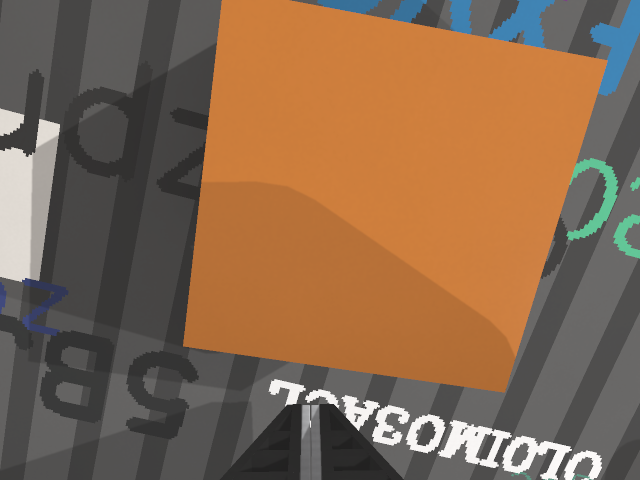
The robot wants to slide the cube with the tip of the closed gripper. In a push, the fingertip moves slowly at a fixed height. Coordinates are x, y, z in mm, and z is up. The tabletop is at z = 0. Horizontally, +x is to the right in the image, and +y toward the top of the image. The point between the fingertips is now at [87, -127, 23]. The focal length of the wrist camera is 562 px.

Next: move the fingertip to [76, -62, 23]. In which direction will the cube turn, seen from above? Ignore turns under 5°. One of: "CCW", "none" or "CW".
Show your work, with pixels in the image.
The push goes from [310, 428] to [250, 152].
In the image, it goes mostly up.
The center of mass is at [363, 178]. Projected to the push's height, it's at [361, 174].
The push's line passes left of the center of mass.
Pushing up, left of the center of mass, turns it clockwise.
Answer: CW
